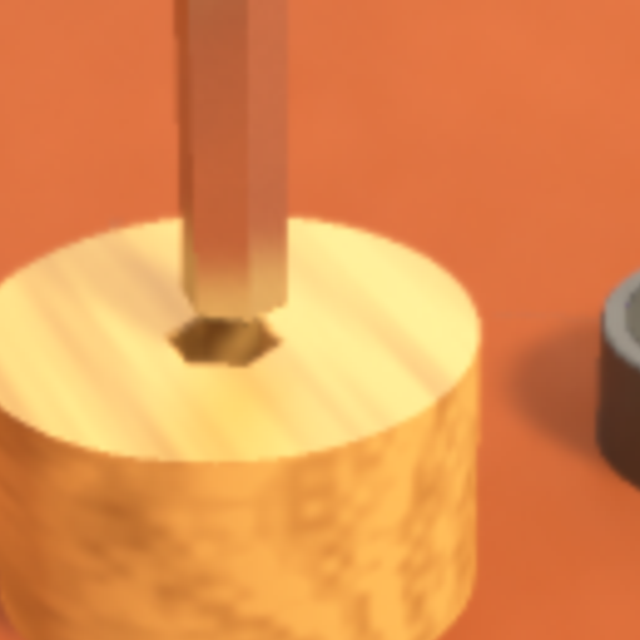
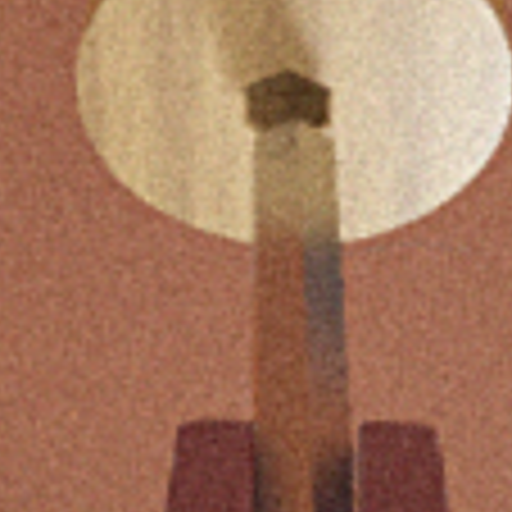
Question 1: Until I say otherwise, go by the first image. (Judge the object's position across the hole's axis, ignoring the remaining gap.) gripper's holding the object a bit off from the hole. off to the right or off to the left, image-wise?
to the right
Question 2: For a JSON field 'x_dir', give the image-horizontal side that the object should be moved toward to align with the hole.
left
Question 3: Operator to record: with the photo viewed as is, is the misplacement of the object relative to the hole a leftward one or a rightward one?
Rightward
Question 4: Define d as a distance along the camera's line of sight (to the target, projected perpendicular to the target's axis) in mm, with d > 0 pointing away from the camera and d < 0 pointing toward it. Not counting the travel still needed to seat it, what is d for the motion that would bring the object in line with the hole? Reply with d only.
1.4
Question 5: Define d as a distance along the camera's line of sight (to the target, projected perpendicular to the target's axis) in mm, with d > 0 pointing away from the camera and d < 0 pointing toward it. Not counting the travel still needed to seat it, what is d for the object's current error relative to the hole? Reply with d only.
-1.4
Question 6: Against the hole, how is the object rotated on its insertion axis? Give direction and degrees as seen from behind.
Clockwise 6°
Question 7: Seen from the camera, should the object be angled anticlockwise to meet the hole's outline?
Yes
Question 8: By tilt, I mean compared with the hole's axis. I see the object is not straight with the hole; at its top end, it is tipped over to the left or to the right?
It is tipped to the right.
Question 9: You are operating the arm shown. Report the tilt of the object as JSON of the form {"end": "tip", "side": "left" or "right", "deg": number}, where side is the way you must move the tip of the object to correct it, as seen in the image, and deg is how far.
{"end": "tip", "side": "right", "deg": 2}
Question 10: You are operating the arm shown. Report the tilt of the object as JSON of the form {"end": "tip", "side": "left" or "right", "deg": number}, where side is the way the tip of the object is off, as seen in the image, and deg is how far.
{"end": "tip", "side": "left", "deg": 2}
